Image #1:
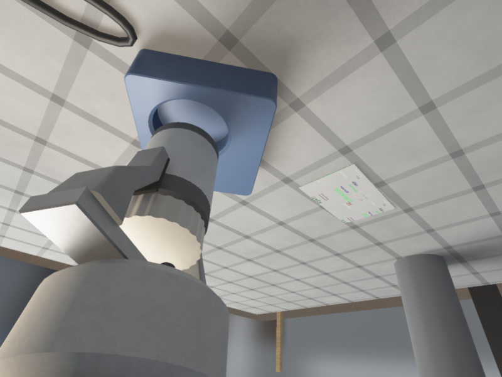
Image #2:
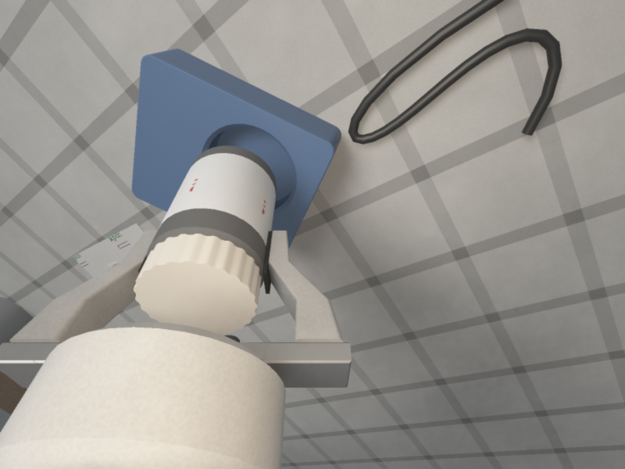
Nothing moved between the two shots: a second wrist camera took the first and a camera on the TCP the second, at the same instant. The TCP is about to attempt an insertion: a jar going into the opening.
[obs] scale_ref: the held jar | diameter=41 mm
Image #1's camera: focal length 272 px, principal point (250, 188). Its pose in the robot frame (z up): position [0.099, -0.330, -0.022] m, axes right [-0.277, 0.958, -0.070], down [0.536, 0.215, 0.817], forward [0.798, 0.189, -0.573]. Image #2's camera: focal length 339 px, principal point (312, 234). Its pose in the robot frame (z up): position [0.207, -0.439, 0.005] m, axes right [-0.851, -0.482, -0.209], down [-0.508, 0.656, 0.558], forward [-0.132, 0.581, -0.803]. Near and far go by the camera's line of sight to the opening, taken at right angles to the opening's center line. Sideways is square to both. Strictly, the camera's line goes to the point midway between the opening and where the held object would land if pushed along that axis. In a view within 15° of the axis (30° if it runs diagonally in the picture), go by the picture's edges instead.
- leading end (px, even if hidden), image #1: (185, 151)
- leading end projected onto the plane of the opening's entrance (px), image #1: (189, 135)
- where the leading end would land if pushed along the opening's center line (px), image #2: (244, 171)
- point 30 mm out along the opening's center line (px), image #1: (180, 170)
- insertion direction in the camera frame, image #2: [0.21, -0.56, 0.80]
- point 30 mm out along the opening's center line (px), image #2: (223, 202)
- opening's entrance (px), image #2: (248, 174)
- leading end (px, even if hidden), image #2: (234, 182)
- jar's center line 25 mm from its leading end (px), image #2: (224, 215)
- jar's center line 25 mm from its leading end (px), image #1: (176, 177)
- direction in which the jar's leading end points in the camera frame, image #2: [0.00, -0.66, 0.75]
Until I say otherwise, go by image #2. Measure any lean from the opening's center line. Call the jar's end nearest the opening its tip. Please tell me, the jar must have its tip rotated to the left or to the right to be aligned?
To the right.
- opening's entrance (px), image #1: (190, 133)
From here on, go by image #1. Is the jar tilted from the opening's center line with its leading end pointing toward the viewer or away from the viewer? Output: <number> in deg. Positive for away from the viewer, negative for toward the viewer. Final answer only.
14
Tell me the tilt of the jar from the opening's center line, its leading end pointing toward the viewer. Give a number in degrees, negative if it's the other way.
-14
